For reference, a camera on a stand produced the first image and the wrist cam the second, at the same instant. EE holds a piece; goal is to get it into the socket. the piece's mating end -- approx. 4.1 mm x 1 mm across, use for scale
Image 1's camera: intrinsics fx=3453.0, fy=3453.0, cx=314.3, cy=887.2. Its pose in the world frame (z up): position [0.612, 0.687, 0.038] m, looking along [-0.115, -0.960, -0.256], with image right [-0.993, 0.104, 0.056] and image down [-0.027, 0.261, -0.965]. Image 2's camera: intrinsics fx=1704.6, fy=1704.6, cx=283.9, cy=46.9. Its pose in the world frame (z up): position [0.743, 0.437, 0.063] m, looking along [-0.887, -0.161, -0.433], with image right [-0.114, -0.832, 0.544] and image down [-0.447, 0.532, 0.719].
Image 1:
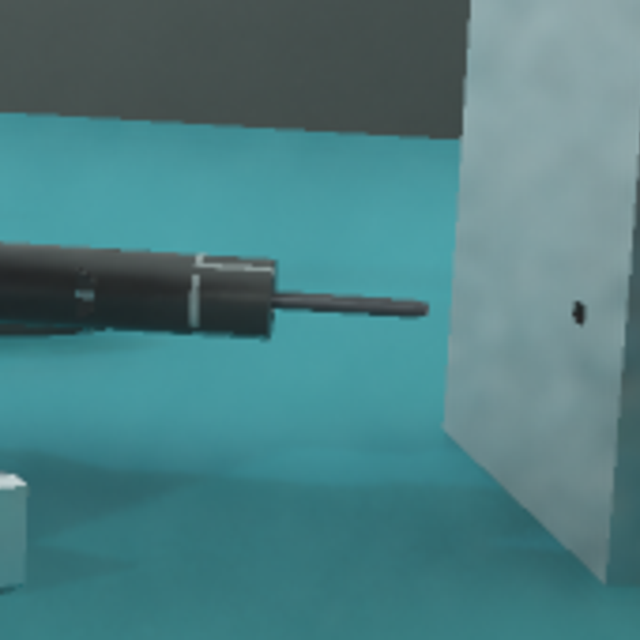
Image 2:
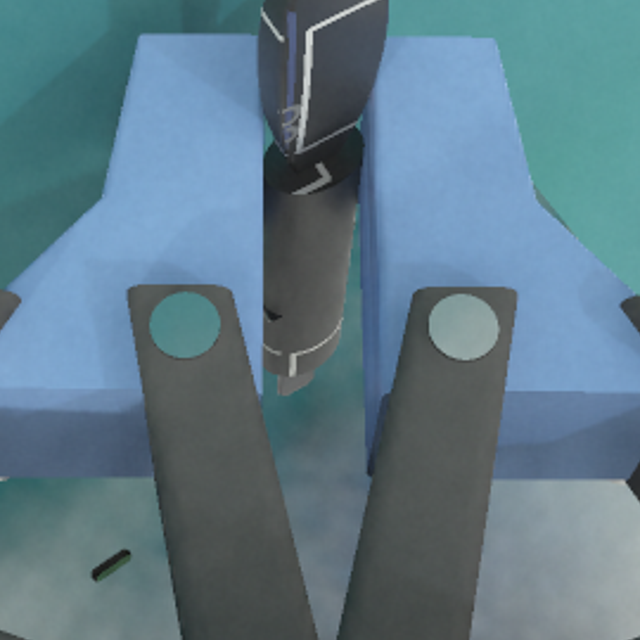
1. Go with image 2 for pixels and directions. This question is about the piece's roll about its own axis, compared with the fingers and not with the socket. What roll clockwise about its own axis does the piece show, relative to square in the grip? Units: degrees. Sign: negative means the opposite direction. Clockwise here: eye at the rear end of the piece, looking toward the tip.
-30.6
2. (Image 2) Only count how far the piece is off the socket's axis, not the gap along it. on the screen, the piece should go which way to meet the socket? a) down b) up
a
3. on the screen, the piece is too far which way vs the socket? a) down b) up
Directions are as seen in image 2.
b
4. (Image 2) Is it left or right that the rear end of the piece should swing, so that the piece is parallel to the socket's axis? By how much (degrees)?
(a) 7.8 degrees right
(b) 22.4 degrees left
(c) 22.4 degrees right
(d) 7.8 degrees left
d
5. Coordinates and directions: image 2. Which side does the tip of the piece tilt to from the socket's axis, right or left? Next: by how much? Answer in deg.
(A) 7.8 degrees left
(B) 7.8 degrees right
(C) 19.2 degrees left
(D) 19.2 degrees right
A
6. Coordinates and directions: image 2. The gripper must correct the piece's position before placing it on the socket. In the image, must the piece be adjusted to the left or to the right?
To the left
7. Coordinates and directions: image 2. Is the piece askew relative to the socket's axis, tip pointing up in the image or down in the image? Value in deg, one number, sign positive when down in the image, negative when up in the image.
+5.0
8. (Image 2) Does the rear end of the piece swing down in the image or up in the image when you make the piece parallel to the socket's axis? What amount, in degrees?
5.0 degrees down
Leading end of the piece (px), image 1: (428, 309)
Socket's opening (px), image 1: (579, 313)
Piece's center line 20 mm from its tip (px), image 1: (164, 292)
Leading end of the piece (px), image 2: (295, 387)
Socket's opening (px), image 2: (111, 565)
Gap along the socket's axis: 7 mm
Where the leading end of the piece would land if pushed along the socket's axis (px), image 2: (302, 404)
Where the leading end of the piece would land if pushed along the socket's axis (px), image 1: (517, 314)
